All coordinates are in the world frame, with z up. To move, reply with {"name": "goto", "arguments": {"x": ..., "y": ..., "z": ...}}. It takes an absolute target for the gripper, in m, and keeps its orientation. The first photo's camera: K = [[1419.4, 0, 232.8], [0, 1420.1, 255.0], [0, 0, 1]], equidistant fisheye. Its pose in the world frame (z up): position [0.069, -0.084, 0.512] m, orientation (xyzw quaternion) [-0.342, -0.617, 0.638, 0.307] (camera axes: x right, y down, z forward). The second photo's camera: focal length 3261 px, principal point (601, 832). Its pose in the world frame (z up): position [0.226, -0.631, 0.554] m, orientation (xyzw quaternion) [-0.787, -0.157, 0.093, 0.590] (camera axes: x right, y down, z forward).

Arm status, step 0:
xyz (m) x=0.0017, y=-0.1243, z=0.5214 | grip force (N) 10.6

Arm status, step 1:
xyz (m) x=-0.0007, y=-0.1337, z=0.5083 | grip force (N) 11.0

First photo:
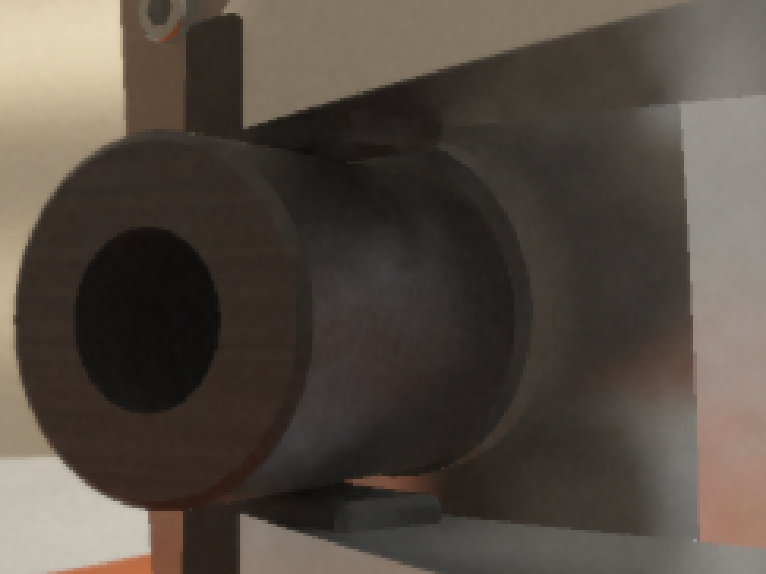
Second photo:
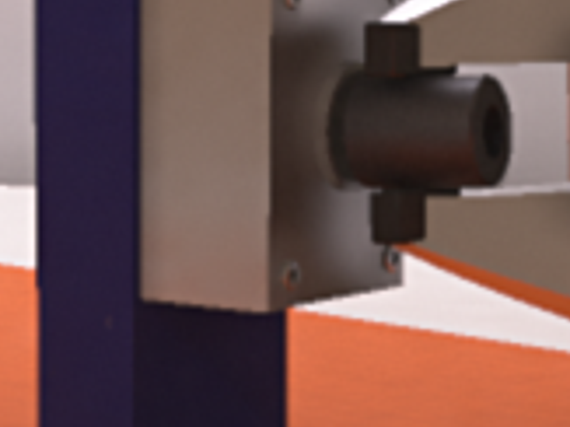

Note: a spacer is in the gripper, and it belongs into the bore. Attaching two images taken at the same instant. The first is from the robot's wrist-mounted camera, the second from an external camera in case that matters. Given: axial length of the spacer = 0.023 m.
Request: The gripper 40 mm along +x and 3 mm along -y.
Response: {"name": "goto", "arguments": {"x": 0.0393, "y": -0.1367, "z": 0.5083}}
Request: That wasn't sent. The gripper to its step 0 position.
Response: {"name": "goto", "arguments": {"x": 0.0017, "y": -0.1243, "z": 0.5214}}
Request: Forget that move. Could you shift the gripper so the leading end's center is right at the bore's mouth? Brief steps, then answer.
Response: Now at x=-0.0007, y=-0.1337, z=0.5083
Move by x=-0.0014, y=-0.0003, z=0.0008
x: -0.0007 - 0.0014 = -0.0021
y: -0.1337 - 0.0003 = -0.1340
z: 0.5083 + 0.0008 = 0.5091
Answer: {"name": "goto", "arguments": {"x": -0.0021, "y": -0.1340, "z": 0.5091}}
